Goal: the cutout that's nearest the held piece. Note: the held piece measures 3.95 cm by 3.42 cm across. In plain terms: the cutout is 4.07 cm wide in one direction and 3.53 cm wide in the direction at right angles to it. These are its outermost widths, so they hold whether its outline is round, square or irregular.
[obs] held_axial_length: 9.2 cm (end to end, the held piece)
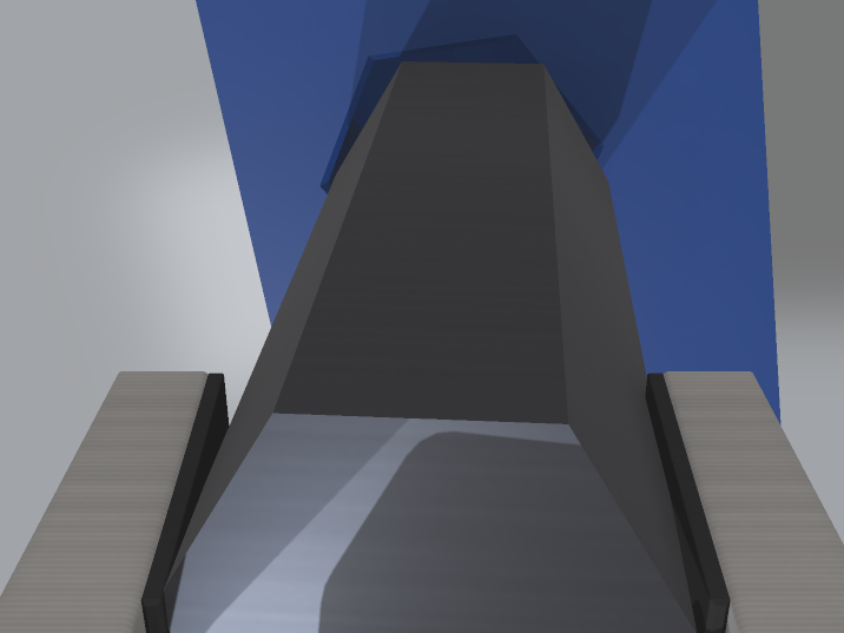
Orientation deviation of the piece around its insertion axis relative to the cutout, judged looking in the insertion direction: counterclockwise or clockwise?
clockwise

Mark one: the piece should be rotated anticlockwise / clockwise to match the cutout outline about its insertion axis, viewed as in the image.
anticlockwise

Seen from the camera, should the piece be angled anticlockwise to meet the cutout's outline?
Yes

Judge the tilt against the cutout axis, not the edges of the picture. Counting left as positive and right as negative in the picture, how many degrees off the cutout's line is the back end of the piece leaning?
3°

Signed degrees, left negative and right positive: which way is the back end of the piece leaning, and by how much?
-3°

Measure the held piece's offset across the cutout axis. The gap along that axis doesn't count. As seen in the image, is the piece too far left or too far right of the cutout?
Too far right
